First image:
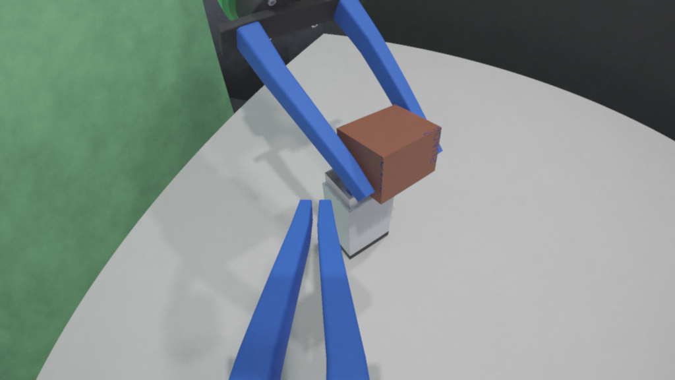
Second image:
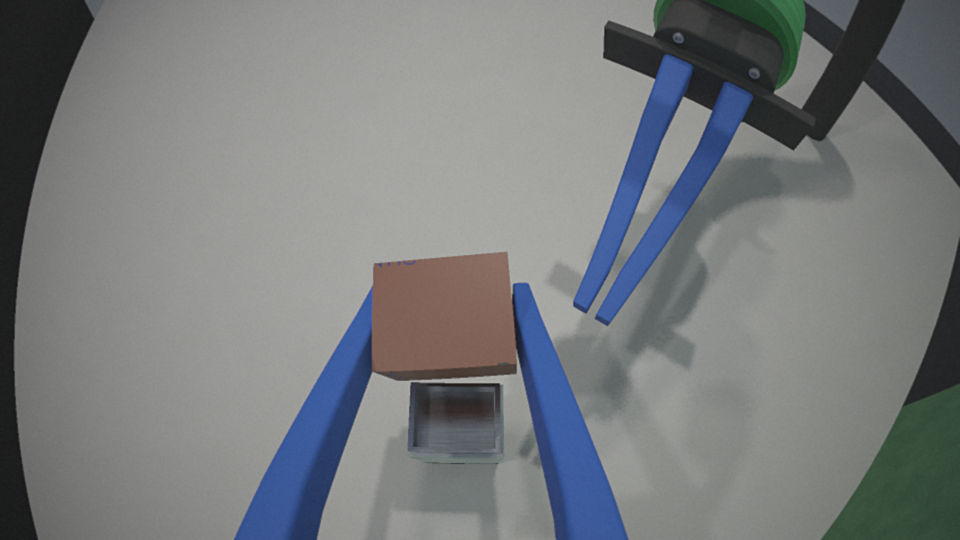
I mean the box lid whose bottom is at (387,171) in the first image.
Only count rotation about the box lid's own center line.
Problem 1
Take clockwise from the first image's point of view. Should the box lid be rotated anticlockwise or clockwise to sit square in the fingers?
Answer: clockwise
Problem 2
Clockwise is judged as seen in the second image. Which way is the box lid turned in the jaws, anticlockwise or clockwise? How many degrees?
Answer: anticlockwise, 3 degrees
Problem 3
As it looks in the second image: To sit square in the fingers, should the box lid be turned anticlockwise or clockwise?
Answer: clockwise
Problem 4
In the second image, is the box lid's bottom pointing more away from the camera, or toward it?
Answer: away
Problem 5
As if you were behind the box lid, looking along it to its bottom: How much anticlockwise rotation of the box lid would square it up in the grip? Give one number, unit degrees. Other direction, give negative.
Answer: -3
